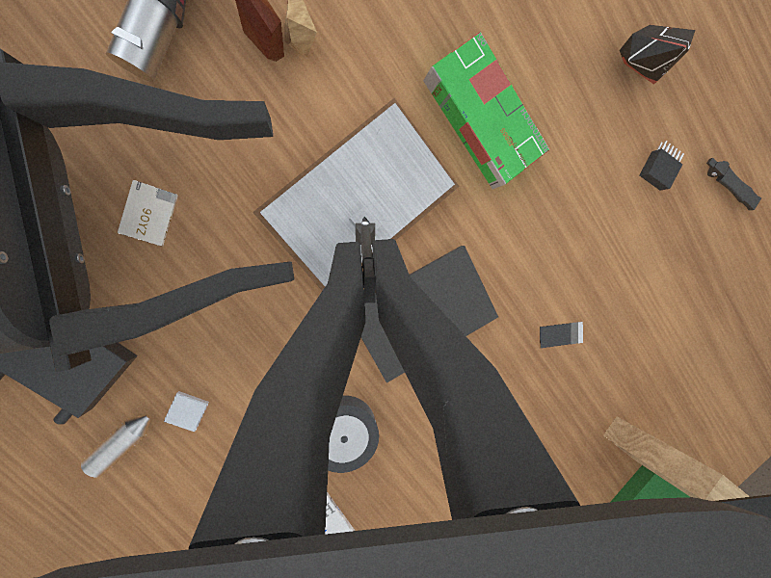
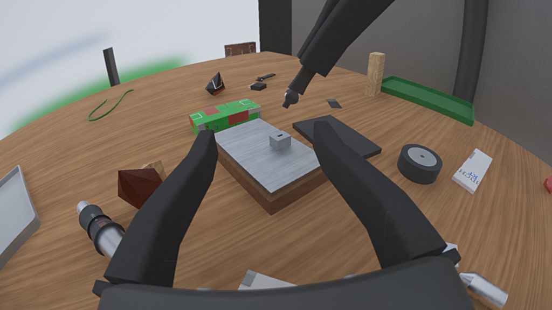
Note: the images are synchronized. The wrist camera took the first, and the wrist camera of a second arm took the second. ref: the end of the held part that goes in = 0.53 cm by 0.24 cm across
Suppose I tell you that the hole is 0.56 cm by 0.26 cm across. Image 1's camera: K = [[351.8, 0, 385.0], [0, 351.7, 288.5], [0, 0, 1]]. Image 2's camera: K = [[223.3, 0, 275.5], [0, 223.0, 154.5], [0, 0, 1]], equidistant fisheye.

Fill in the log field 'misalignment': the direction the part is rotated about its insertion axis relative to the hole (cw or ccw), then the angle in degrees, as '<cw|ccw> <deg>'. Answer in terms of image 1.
cw 38

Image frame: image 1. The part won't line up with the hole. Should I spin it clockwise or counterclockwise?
Spin it 38° counterclockwise.

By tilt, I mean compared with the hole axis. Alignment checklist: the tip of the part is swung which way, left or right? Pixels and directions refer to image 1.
right

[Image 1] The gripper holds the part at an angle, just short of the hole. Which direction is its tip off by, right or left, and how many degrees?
Right, 4 degrees

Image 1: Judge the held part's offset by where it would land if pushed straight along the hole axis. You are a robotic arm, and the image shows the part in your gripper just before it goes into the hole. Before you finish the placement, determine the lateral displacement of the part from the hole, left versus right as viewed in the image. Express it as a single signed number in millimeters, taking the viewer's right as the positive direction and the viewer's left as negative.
-4.3 mm

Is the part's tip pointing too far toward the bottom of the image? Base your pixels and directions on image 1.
No

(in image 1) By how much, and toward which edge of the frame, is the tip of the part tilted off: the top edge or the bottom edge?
29° toward the top edge

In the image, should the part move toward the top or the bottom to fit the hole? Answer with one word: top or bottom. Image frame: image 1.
top

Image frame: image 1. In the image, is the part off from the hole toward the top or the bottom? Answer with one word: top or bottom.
bottom
